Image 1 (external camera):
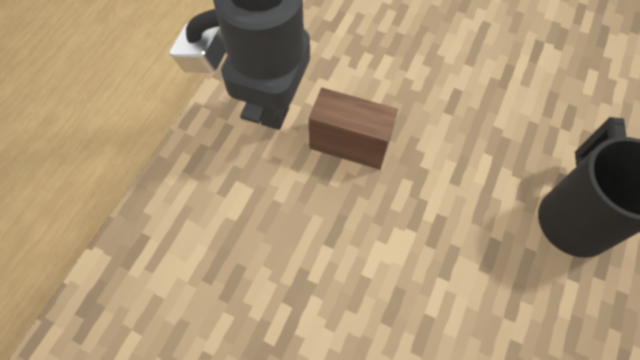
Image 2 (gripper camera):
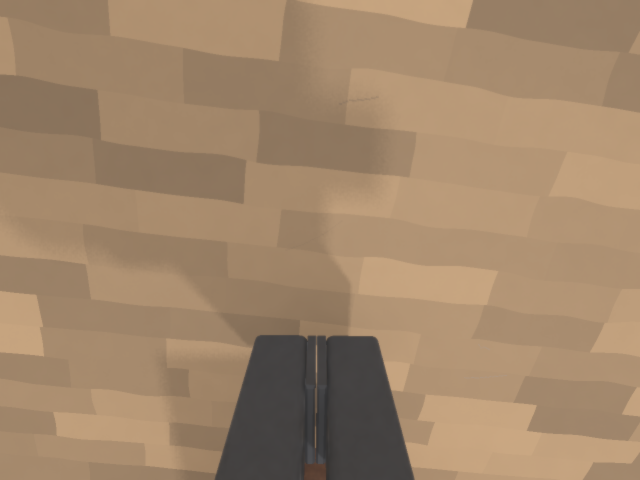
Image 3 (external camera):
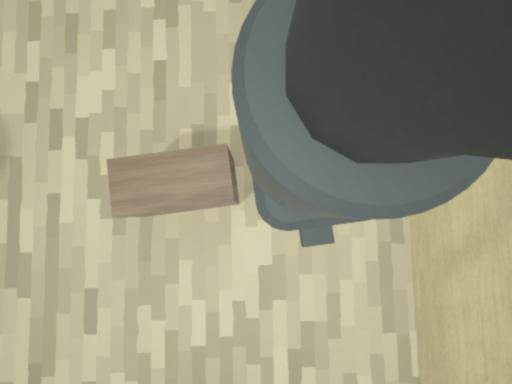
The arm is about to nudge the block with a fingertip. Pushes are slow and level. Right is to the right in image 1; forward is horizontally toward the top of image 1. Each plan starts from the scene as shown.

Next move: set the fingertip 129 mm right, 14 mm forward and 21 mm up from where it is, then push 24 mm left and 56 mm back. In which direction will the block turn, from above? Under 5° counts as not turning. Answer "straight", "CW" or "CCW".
CW

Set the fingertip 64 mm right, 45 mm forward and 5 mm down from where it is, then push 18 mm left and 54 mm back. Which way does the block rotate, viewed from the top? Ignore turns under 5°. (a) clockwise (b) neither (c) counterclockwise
c

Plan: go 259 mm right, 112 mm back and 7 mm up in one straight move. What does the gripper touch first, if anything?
The block

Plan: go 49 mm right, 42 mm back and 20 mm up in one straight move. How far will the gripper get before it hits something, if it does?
About 37 mm

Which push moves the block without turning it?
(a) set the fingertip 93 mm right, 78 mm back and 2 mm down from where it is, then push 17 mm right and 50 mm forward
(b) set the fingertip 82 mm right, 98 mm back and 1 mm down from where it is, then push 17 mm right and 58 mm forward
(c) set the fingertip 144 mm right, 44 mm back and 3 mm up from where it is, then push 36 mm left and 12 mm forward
(c)

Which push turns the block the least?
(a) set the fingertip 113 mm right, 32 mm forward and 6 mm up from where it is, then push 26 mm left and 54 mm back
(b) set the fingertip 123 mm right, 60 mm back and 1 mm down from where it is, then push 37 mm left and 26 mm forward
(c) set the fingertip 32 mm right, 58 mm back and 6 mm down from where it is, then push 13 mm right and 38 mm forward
(b)
